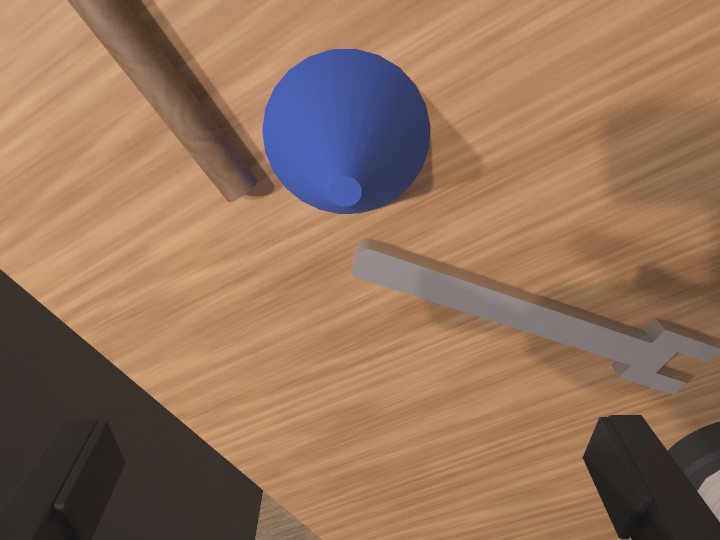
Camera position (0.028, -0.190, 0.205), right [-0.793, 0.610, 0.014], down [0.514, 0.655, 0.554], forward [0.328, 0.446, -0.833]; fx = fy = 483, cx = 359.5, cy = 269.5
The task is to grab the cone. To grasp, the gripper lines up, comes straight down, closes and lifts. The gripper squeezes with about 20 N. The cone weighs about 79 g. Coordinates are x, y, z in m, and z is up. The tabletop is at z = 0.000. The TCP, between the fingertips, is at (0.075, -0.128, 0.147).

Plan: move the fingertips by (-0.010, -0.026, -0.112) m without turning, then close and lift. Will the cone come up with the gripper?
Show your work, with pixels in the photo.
Open fingertips: (202, 123) and (457, 122)
Their height above the table: 0.035 m
Way in: clear.
The fingers overlap it by 0.009 m from their tips.
They meet a corner or a slope.
That's too steep for friction to hold.
Answer: No.

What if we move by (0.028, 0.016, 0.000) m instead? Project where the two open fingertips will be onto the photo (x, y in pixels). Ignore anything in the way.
(100, 527) and (501, 522)
